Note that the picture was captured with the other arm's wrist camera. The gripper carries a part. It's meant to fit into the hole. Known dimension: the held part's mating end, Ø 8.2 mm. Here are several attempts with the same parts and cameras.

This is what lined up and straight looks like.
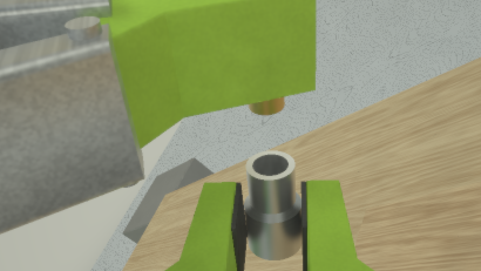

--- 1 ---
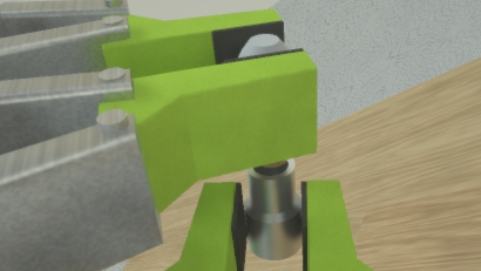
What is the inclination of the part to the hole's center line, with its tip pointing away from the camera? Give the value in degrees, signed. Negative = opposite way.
0
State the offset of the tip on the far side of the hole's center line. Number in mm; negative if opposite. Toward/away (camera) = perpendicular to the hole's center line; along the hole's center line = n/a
0
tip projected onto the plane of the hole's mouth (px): (271, 164)
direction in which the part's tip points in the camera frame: [0.06, 0.78, 0.62]

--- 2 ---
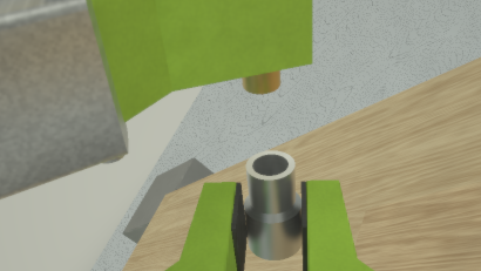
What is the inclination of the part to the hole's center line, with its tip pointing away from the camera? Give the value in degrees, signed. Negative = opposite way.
0
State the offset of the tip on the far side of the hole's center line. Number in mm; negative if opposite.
-2
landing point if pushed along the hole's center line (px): (267, 169)
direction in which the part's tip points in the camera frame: [0.06, 0.78, 0.62]
